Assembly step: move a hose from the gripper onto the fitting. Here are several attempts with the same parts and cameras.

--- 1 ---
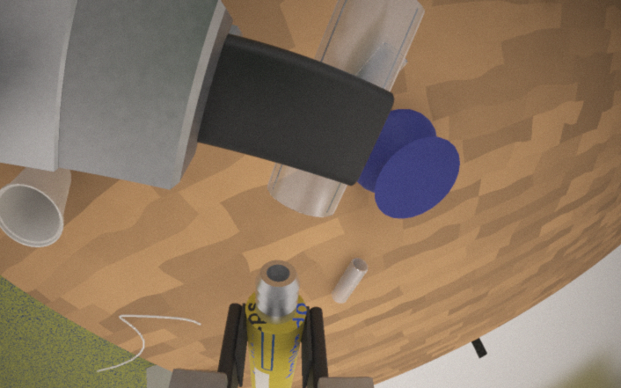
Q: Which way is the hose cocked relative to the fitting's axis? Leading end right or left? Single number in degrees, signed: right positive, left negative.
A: -15
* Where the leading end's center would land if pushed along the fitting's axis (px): (292, 274)
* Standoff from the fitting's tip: 26 mm

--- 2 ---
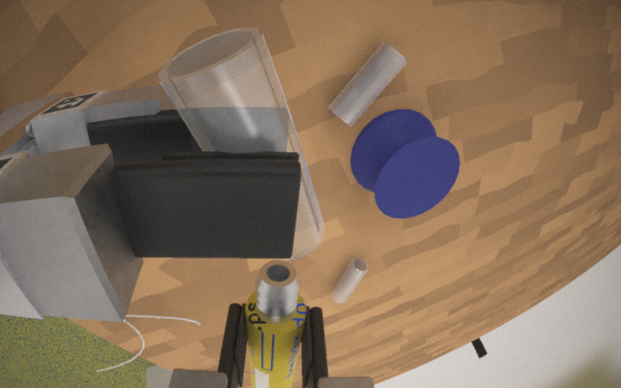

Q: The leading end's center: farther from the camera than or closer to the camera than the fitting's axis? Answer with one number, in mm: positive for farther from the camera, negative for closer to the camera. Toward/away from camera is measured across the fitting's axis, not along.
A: 0

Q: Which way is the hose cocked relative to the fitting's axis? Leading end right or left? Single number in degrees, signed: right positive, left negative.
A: +18
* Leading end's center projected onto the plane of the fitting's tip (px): (288, 272)
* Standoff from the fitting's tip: 15 mm

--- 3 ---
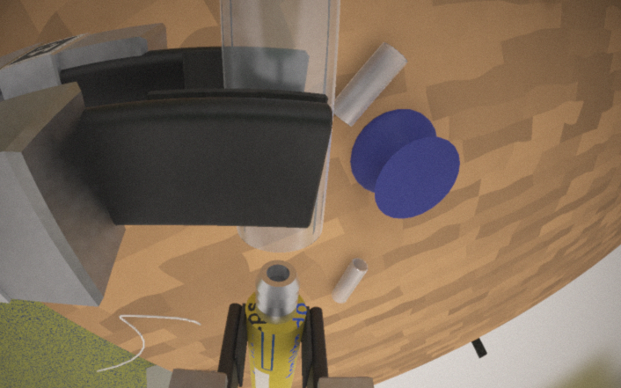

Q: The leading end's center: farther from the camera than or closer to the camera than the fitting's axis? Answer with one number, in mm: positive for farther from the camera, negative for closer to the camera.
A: -13

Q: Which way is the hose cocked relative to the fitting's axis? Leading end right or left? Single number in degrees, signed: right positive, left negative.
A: +3
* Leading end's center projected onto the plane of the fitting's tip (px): (274, 309)
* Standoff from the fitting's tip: 28 mm

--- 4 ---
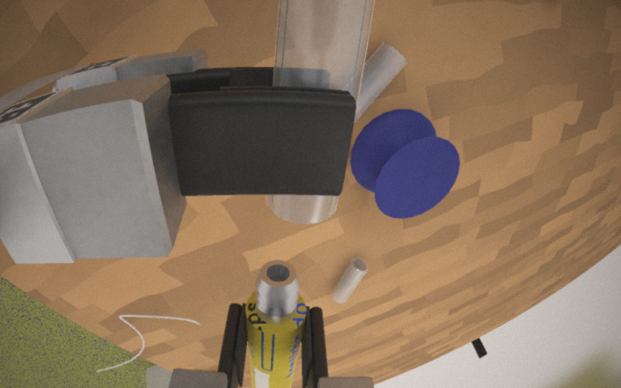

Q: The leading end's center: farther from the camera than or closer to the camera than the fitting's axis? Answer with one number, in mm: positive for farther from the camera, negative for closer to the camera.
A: +1

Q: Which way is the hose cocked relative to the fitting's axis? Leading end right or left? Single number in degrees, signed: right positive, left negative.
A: -1
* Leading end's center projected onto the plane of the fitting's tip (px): (293, 272)
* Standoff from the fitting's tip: 24 mm

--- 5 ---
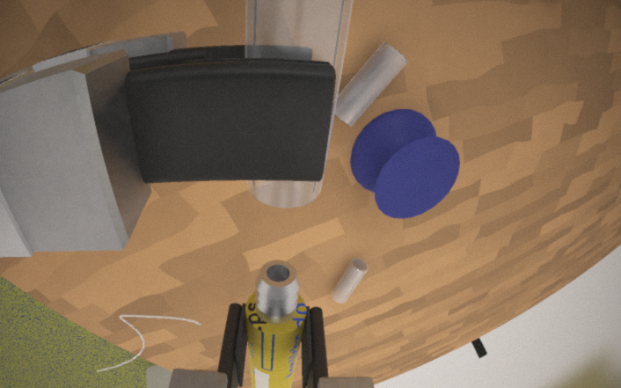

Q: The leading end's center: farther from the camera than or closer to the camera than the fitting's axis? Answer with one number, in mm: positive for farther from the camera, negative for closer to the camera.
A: 0

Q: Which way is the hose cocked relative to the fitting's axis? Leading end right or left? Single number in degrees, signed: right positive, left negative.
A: -1
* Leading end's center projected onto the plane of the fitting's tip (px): (278, 272)
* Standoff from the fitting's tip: 29 mm

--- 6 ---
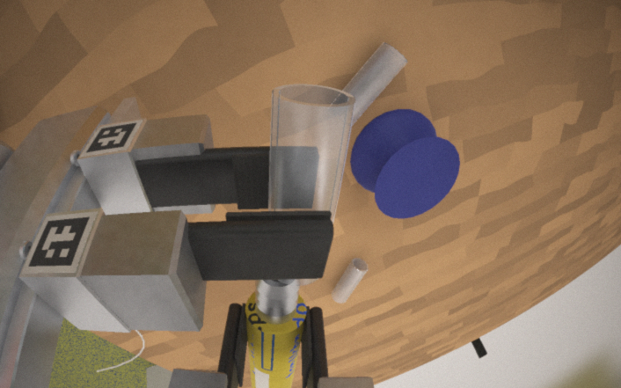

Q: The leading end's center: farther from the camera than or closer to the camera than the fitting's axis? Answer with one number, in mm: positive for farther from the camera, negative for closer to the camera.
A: +3

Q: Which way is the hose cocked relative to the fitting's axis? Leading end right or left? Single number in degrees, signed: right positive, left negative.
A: 0
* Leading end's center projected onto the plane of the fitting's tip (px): (295, 266)
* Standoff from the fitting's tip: 1 mm

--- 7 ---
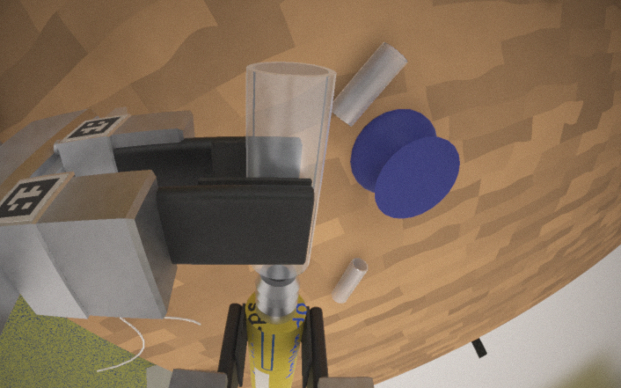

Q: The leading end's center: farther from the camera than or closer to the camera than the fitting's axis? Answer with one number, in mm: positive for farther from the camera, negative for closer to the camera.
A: 0

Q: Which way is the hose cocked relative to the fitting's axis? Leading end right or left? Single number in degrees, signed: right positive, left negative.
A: 0
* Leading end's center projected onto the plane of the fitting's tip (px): (278, 272)
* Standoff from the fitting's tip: 6 mm

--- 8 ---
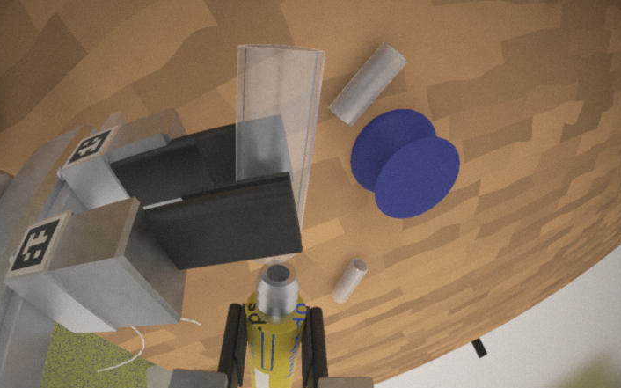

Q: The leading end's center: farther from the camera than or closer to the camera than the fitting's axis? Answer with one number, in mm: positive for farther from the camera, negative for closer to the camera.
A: +1

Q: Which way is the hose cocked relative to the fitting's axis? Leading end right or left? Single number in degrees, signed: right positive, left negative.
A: -1
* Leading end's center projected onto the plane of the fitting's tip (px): (267, 269)
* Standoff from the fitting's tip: 10 mm
